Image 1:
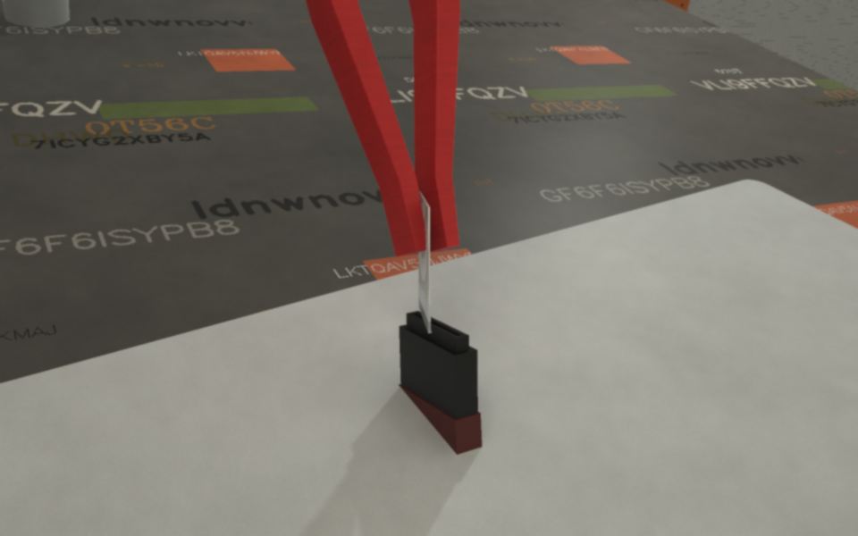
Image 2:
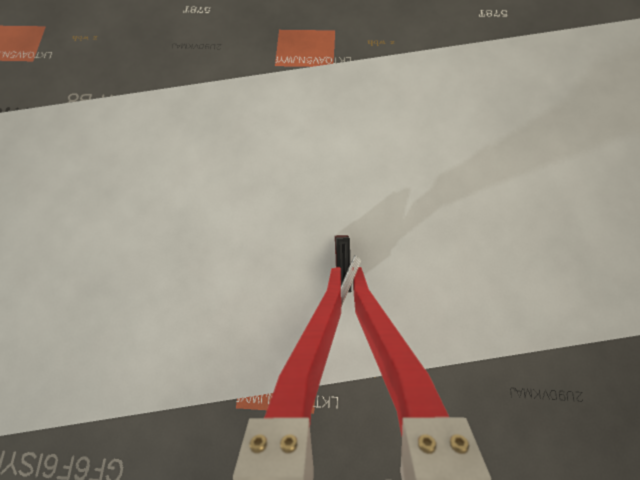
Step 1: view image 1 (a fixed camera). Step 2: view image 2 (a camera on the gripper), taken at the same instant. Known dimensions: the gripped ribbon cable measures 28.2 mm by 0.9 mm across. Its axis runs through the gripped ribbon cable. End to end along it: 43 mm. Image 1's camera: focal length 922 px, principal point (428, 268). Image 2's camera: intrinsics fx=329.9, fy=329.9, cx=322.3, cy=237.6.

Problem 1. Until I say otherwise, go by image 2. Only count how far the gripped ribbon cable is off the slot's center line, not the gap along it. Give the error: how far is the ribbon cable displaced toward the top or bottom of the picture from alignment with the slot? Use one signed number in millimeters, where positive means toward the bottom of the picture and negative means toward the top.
+6 mm

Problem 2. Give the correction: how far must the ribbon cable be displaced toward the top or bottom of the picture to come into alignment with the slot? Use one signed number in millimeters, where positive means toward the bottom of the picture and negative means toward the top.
-6 mm

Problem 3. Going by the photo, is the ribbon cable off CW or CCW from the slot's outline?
It's off 25° CW.

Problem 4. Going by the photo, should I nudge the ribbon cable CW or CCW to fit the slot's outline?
Nudge it 25° CCW.

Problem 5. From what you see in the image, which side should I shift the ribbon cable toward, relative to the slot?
The left

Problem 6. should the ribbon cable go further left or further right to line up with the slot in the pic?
further left

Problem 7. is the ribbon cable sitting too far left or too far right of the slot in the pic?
too far right

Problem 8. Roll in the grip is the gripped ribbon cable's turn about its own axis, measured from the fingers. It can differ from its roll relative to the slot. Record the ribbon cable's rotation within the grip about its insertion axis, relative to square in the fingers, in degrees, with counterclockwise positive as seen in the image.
-25°

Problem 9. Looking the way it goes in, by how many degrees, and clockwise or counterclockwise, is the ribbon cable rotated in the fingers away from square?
It's rotated 25° clockwise away from square.

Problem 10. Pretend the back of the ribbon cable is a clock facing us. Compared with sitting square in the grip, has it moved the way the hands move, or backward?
It has moved the way the hands move, 25°.
